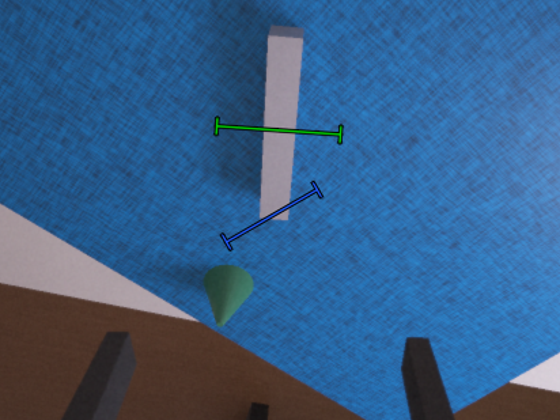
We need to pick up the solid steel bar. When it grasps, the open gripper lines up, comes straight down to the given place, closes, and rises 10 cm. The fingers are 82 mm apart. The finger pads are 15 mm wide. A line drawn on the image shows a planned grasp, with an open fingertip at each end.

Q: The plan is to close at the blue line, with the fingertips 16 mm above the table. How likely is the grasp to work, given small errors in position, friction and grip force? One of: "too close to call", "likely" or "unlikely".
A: unlikely
